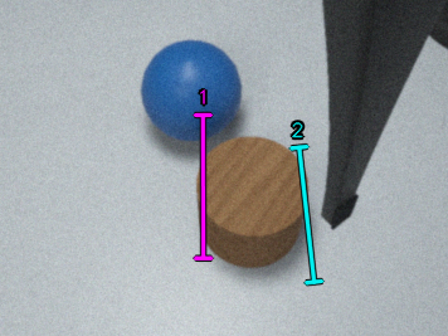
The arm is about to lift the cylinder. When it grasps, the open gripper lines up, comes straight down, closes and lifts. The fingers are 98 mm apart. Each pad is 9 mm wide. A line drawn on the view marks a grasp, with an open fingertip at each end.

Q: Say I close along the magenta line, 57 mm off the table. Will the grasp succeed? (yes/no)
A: no
